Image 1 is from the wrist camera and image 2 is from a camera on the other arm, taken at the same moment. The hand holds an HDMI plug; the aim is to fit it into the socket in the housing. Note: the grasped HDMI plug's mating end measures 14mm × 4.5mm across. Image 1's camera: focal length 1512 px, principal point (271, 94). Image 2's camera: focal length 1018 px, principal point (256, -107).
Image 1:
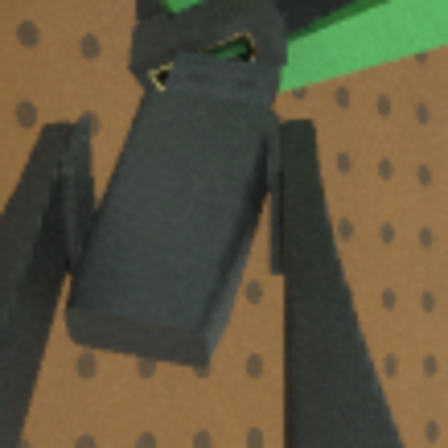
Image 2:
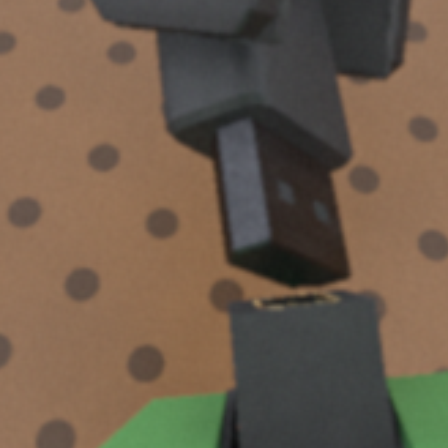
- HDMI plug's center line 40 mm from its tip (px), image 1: (144, 315)
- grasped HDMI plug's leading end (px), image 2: (286, 270)
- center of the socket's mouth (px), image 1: (207, 67)
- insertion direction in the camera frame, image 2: [0.10, 0.94, -0.33]
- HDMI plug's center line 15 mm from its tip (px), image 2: (254, 78)
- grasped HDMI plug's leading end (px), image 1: (230, 69)

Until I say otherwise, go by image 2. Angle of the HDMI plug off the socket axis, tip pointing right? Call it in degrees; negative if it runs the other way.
3

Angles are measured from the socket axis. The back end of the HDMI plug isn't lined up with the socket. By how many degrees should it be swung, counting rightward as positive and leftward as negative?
+3°

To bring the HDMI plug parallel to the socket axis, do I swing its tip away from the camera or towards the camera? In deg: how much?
away, 16°

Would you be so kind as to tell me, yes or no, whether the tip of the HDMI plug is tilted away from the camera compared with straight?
No
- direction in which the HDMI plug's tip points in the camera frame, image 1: [0.23, -0.72, 0.66]
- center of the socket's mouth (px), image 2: (293, 300)
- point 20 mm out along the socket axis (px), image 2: (264, 32)

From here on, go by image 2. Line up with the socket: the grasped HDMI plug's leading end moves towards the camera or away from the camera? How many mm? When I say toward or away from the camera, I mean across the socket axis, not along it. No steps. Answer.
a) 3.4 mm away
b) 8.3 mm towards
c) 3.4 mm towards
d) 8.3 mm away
a

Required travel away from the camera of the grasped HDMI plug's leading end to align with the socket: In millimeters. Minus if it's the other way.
3.4

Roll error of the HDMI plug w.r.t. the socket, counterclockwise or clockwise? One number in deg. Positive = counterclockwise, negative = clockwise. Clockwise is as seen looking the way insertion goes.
-27
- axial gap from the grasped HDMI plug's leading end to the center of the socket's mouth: 2.2 mm
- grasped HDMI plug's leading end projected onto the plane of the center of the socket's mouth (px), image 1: (230, 59)
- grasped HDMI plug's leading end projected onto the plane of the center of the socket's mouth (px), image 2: (290, 303)

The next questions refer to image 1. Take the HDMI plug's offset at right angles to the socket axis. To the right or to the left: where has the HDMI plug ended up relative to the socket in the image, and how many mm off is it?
To the right, 3.1 mm

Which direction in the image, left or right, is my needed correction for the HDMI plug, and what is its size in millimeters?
Left, 3.1 mm
